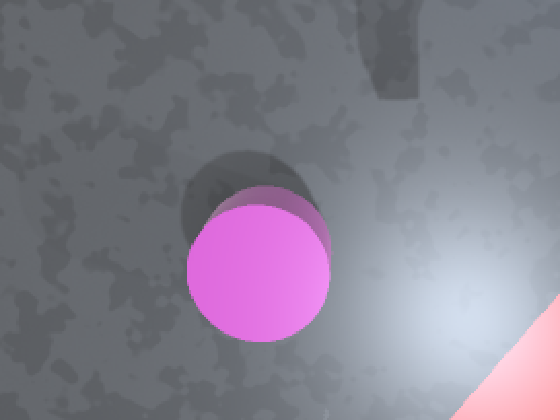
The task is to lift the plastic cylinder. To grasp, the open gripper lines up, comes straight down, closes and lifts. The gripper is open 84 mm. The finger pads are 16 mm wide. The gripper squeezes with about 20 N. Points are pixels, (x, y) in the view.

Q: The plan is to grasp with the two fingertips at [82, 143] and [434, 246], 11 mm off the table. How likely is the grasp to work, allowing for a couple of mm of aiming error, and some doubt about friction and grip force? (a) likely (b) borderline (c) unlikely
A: b
